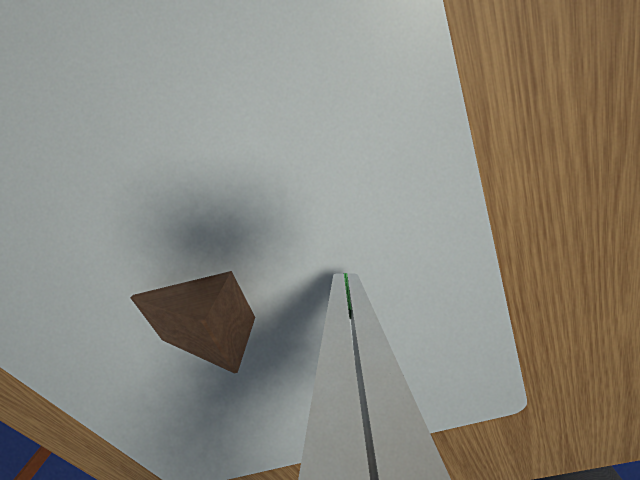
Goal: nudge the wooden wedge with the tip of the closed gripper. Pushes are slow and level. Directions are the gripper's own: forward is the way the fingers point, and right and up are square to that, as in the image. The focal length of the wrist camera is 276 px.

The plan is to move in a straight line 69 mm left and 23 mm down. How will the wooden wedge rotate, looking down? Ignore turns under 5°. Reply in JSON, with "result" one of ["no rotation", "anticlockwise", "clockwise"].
{"result": "no rotation"}
